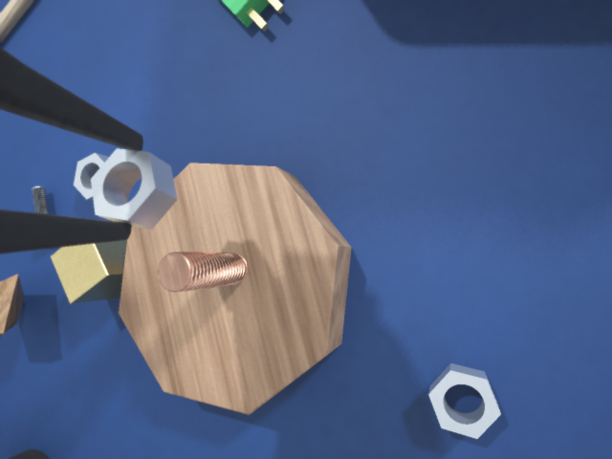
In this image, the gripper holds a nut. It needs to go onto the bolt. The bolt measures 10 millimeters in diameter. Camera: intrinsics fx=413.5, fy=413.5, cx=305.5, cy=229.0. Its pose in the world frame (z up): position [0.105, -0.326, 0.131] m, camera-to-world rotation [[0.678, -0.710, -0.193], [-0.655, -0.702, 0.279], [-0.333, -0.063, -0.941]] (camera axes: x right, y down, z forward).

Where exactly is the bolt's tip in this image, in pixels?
[173, 272]

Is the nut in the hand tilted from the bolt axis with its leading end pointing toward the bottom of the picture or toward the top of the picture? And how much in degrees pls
down, 10°

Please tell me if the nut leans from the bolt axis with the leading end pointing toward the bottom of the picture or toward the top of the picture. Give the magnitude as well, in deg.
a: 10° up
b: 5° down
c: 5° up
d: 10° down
d

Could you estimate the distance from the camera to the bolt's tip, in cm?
10.5 cm

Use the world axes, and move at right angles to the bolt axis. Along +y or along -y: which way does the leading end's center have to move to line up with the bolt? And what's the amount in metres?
-y, 0.0175 m

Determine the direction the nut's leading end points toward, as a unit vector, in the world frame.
[-0.15, -0.11, -0.98]

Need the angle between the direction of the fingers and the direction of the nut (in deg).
10°

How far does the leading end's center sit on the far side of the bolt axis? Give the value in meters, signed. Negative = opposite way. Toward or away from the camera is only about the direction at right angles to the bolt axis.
0.0075

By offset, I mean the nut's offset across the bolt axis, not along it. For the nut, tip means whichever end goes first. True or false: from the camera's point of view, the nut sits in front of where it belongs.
False

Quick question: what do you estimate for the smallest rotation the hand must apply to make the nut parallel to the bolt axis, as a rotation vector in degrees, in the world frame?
[6, -9, 0]

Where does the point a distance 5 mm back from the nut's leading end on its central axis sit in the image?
[132, 188]

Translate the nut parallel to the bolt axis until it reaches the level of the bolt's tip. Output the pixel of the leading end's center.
[154, 197]

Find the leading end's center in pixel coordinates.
[146, 195]

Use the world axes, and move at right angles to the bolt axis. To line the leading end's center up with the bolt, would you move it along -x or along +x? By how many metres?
-x, 0.0086 m

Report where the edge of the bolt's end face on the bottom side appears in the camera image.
[171, 291]

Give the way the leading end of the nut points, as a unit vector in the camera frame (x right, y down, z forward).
[0.30, 0.24, 0.92]

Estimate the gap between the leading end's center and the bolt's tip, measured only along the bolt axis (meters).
0.0029 m

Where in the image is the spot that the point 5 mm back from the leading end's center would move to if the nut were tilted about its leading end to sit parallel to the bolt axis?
[131, 192]
